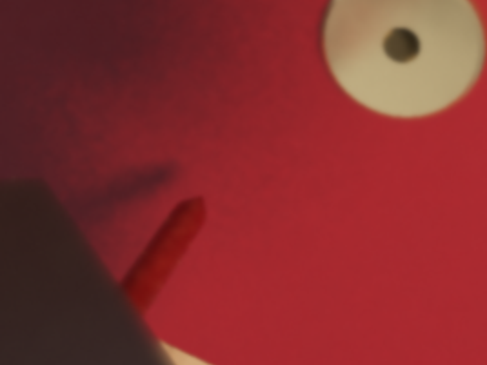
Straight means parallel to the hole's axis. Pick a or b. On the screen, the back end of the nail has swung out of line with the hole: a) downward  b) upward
b
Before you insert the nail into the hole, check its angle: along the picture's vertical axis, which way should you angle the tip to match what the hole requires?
Up
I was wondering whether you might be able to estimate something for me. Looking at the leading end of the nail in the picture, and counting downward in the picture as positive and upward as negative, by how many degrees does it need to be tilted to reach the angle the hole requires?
-5°
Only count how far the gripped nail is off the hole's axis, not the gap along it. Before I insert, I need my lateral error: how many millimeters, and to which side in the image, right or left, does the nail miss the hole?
12.0 mm, left
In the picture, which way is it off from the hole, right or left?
left
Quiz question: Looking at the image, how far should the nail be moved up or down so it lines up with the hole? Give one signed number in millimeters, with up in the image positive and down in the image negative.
+7.3 mm
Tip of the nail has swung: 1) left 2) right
1
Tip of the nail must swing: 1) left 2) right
2
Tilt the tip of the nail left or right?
Right
